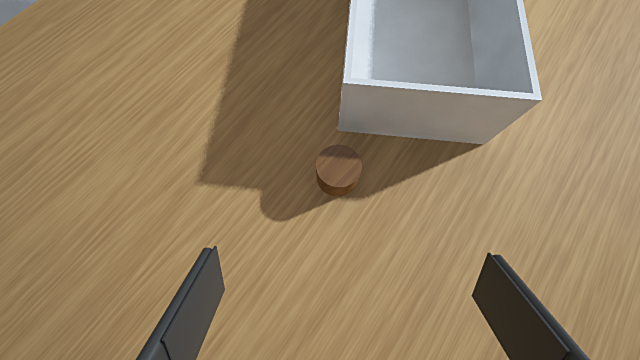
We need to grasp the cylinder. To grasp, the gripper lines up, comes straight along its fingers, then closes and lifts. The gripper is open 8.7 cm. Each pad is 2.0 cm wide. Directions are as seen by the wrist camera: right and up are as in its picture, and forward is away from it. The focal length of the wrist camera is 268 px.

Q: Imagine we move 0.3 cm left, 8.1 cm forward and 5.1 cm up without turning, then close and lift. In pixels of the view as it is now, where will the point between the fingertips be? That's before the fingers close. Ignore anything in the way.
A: [330, 148]

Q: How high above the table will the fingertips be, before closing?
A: 2.5 cm

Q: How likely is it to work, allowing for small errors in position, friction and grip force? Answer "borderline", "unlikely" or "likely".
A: likely
